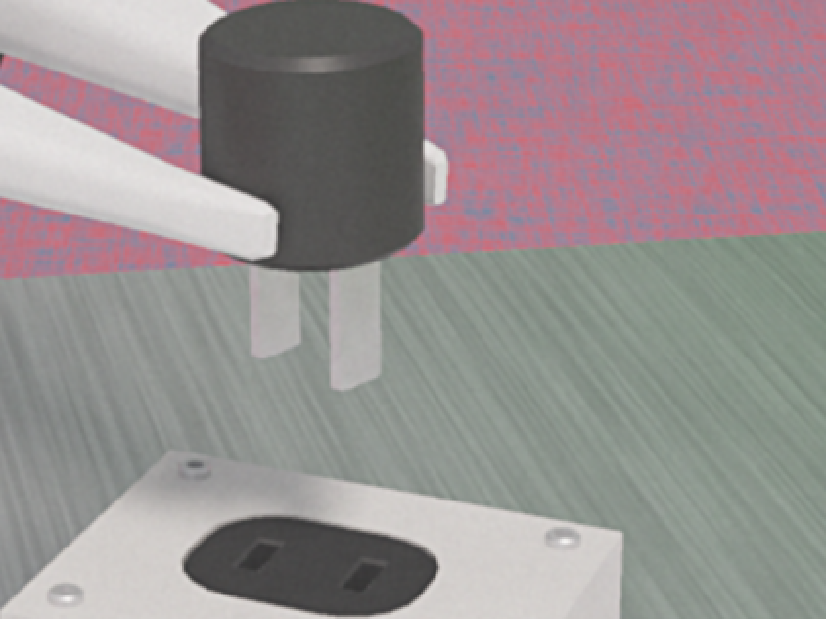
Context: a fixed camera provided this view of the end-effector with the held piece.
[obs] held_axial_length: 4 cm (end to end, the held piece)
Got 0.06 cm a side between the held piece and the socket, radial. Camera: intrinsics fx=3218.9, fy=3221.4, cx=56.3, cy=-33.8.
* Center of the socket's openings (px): (310, 564)
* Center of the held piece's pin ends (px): (315, 367)
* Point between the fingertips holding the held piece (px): (357, 207)
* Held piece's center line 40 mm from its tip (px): (310, 27)
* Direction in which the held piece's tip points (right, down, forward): [0.04, 0.96, 0.27]
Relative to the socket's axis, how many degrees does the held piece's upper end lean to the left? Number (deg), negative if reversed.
2
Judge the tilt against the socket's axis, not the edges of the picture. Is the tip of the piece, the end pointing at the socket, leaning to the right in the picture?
Yes
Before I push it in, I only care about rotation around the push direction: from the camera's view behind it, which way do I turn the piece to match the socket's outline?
Counterclockwise
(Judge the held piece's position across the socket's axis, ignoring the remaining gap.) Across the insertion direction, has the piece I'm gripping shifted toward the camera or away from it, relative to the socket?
It has shifted away from the camera.
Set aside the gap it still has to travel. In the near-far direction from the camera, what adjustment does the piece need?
Move it nearer the camera.
